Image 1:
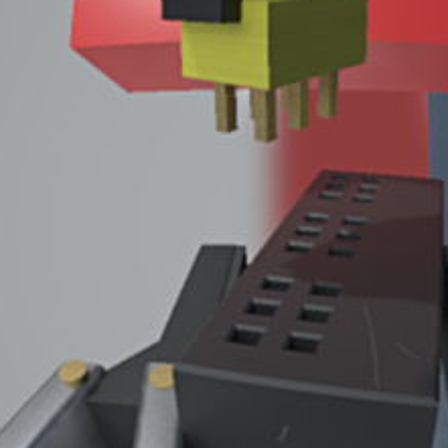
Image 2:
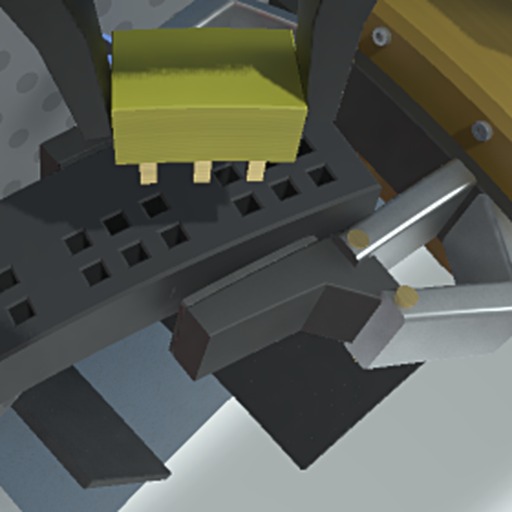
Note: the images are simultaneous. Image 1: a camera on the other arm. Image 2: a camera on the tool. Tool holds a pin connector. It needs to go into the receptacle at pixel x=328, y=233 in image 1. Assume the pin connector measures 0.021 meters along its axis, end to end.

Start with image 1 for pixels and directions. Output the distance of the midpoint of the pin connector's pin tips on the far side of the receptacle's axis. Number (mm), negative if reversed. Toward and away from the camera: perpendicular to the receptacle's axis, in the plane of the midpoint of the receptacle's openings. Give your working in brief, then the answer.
Image 1: leading end at (279, 122), receptacle at (328, 233)
Image 2: leading end at (199, 156), receptacle at (125, 237)
Let g be the gap along the axis, d the offset away from image 1's camera, and s the offset to the right in image 1
s ≈ -9.0 mm
In image 1 it looks 17.8 mm out along the axis: 0.93 g + 0.37 d + 0.02 s = 17.8
In image 2 it looks 14.4 mm across the axis (right is positive): -0.9 d - 0.43 s = 14.4
Solving: g = 24.0 mm, d = -11.7 mm
Answer: -11.7

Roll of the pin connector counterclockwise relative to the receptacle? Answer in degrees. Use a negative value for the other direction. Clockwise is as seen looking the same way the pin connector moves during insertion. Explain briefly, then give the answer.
Across its leading end, its midline runs from (255, 117) to (304, 128)
Matched to the receptacle, that would run from (248, 120) to (310, 124)
So it's rolled about 24° clockwise
Answer: -24

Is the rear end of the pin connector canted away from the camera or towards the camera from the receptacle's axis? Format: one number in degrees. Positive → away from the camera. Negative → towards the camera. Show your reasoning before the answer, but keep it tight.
If it were straight, the pin connector would be seen about 79° from end-on
It's seen about 73° from end-on
Its rear end leans 79 - 73 = 6° towards the camera, so its leading end points away from the camera
Answer: -6

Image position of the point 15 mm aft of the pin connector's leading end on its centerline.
(278, 30)

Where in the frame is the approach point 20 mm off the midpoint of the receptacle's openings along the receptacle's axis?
(331, 132)

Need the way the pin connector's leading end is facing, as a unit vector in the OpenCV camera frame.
[-0.03, 0.89, 0.45]

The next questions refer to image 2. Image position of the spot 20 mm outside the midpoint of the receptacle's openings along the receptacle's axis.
(108, 178)

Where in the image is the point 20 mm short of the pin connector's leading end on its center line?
(206, 69)

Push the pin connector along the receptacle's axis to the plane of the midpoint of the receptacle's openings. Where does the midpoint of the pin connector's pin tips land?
(205, 232)

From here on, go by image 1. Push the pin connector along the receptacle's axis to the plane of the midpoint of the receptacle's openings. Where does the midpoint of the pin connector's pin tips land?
(278, 257)
